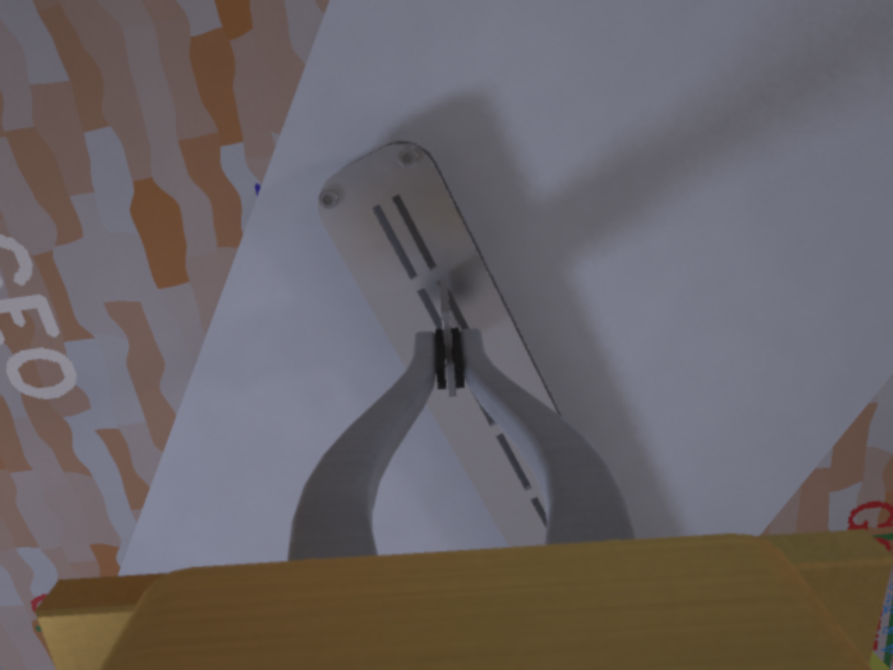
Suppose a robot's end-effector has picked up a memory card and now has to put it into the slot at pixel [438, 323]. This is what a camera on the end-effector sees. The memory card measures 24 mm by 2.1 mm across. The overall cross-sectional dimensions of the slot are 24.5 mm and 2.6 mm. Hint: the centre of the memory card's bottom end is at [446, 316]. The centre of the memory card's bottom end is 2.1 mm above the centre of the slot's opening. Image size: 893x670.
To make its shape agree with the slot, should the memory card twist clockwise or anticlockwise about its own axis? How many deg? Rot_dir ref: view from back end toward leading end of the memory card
Anticlockwise, 21.9°
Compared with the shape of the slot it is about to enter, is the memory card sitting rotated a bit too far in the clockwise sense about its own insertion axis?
Yes
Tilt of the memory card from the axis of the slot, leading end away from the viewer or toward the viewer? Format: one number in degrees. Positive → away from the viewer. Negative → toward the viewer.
1.1
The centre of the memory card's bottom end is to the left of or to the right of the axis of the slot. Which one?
Right
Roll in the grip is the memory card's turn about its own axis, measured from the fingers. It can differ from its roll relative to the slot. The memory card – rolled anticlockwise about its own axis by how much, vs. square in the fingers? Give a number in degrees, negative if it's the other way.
1.4
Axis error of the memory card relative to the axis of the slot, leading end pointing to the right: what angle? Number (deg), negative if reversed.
-1.8
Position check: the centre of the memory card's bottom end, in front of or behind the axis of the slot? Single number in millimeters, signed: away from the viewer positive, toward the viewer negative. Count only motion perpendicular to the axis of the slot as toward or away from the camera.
-3.2
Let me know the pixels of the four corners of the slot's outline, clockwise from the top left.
[416, 291], [424, 287], [459, 353], [452, 356]
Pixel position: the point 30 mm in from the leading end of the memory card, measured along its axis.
[448, 352]
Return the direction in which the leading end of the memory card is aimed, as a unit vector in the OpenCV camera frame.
[-0.02, -0.35, 0.94]
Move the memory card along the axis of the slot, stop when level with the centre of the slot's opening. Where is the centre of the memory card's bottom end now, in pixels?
[446, 313]
